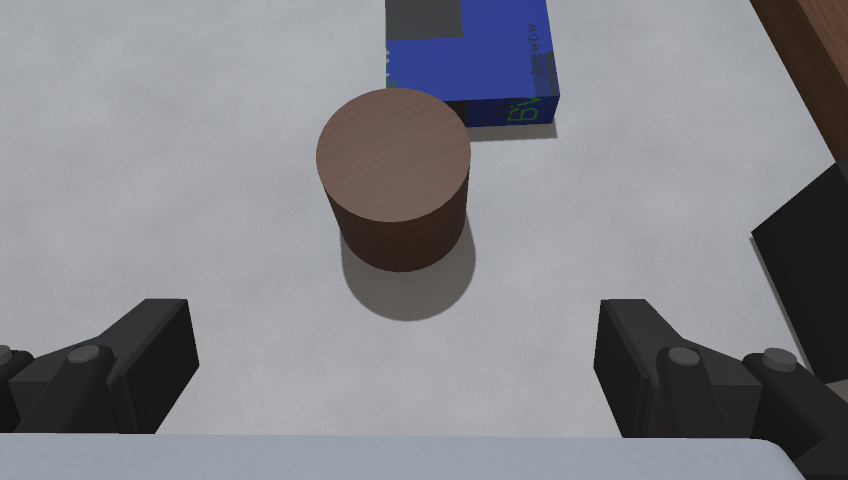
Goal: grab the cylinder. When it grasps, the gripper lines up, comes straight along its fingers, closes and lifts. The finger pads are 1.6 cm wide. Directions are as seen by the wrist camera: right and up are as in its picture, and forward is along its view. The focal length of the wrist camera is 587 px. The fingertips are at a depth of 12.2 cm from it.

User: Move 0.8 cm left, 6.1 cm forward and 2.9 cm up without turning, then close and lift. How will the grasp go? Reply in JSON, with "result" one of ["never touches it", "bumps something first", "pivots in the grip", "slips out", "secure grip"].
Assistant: {"result": "slips out"}
